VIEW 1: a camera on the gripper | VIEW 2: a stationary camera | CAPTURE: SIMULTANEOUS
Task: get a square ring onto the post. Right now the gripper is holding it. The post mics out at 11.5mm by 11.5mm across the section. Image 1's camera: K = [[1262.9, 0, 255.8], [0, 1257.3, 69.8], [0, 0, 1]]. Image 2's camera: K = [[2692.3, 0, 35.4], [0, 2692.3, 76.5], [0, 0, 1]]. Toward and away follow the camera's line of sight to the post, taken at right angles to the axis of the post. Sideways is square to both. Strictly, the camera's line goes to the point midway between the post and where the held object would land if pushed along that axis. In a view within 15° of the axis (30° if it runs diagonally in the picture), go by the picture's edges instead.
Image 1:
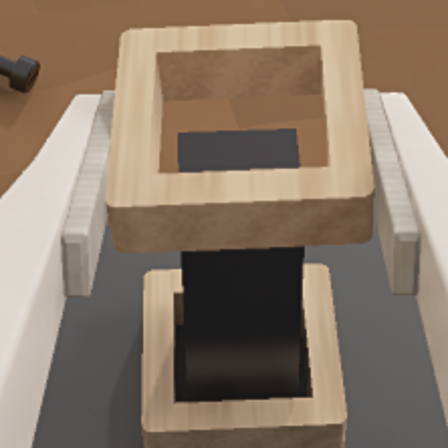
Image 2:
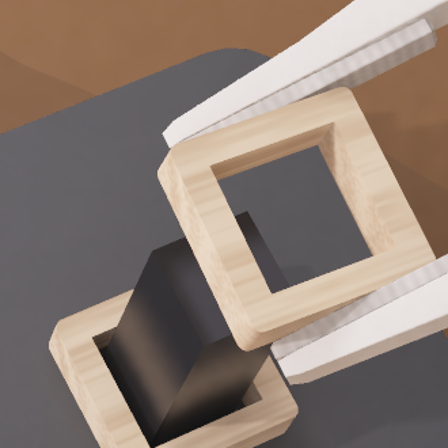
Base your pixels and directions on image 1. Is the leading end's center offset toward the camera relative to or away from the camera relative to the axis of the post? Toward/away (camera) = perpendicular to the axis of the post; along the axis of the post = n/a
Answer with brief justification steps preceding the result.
Image 1: leading end at (242, 155), post at (239, 173)
Image 2: leading end at (287, 228), post at (226, 277)
Let g be the gap along the axis, d the offset away from image 1's camera, and s the offset to the right in image 1
s ≈ 0.3 mm
In image 1 it looks 1.5 mm out along the axis: 0.69 g + 0.72 d = 1.5
In image 2 it looks 7.4 mm out along the axis: 0.44 g - 0.71 d + 0.55 s = 7.4
Solving: g = 7.8 mm, d = -5.4 mm
So: toward

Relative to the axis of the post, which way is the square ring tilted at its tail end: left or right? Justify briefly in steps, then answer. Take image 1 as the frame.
Leading end at (242, 155)
10 mm back along its center line: (235, 71)
If it were straight, that would be at (242, 69)
The difference has a component of 6.7 px left
At about 12.33 px/mm, that's 6.7 / 12.33 = 0.5 mm
Its tail end leans asin(0.5 / 10) = 3° that way, so its leading end points right
So: left

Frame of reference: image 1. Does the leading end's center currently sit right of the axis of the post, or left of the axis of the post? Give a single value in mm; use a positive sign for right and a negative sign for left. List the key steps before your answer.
Leading end at (242, 155), post at (239, 173)
Gap along the axis ≈ 7.8 mm
Pushed straight on, it lands at (242, 216)
Its miss has a component of 3.0 px right
Scale that way ≈ 10.85 px/mm
Offset = 3.0 / 10.85 = 0.3 mm
So: 0.3

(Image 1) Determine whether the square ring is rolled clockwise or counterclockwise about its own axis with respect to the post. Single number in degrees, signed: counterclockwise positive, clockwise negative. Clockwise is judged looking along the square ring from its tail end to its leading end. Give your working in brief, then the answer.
Across its leading end, its midline runs from (121, 160) to (364, 150)
Matched to the post, that would run from (121, 164) to (363, 147)
So it's rolled about 2° clockwise
So: -2

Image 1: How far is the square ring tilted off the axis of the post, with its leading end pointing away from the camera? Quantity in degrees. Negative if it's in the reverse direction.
1

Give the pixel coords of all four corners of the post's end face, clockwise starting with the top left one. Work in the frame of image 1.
(177, 132), (296, 128), (306, 216), (178, 221)

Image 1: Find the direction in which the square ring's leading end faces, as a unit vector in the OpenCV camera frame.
[0.05, 0.73, 0.68]

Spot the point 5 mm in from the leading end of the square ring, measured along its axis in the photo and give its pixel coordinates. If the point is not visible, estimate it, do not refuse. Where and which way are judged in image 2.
(300, 210)

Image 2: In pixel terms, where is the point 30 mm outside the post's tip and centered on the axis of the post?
(292, 154)

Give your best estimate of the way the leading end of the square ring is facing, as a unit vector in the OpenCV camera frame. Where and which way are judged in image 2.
[-0.19, 0.41, 0.89]

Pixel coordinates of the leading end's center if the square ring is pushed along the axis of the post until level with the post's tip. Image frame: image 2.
(270, 258)

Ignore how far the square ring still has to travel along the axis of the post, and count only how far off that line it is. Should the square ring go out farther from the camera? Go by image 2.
No

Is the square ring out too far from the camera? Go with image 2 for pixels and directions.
Yes
